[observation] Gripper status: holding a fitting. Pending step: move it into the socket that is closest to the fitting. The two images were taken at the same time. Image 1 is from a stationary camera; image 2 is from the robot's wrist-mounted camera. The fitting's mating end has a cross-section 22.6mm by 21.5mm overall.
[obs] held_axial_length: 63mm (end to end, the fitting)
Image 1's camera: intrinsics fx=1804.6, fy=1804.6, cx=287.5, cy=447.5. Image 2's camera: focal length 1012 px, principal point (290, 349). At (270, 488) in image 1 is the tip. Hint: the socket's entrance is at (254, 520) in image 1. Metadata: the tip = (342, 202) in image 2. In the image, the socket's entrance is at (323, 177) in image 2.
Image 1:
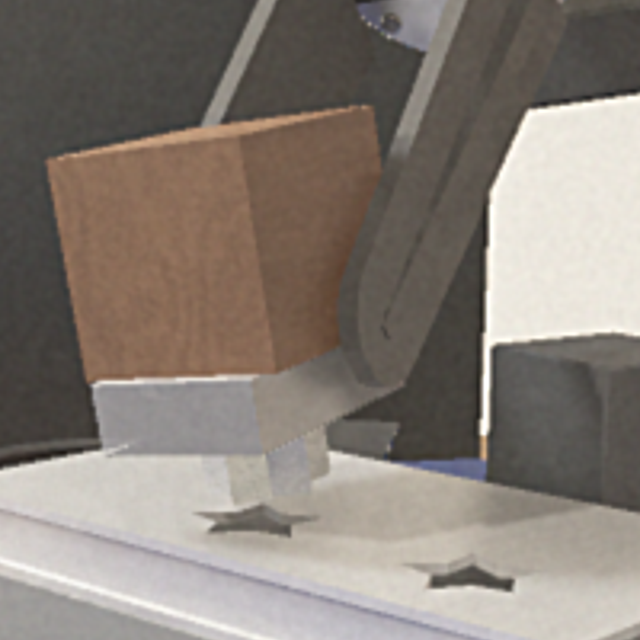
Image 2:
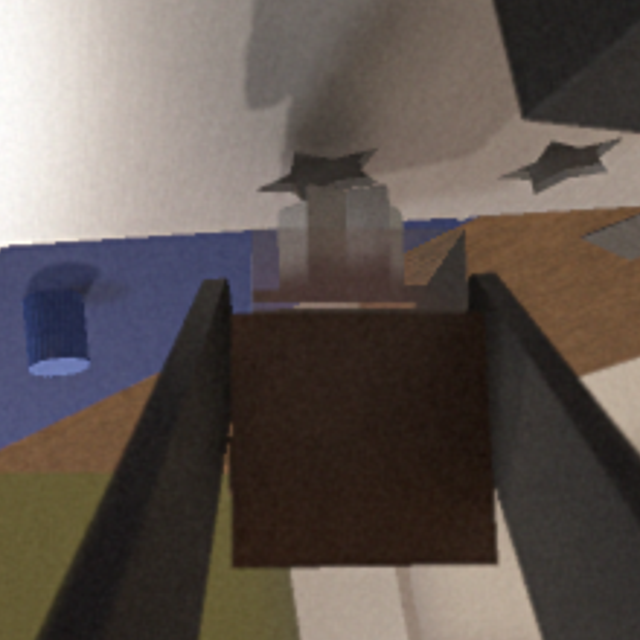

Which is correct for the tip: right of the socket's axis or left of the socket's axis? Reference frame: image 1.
right

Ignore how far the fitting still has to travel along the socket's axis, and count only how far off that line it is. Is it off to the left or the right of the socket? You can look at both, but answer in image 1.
right

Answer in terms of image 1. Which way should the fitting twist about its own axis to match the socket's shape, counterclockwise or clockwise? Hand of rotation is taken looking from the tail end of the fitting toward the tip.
clockwise

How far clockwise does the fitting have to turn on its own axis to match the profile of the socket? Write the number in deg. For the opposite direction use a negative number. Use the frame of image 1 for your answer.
10

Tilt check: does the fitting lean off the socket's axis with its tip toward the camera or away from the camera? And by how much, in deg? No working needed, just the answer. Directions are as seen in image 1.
0°

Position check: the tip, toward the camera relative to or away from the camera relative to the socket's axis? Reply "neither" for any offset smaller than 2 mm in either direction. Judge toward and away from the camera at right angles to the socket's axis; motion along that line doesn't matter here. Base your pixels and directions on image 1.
neither

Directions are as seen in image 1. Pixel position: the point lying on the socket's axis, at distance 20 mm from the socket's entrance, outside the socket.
(255, 410)

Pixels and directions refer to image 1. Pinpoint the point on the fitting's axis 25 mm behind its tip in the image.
(248, 350)

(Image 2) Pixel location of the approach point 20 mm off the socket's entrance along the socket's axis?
(341, 280)

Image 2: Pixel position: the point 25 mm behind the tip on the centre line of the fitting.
(345, 339)

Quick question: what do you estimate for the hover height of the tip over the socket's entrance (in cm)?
0.6

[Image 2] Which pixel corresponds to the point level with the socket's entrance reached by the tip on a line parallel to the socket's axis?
(336, 172)

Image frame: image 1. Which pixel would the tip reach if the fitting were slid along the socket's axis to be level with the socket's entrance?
(270, 520)

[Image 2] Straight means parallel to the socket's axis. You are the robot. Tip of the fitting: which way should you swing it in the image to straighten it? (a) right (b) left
b
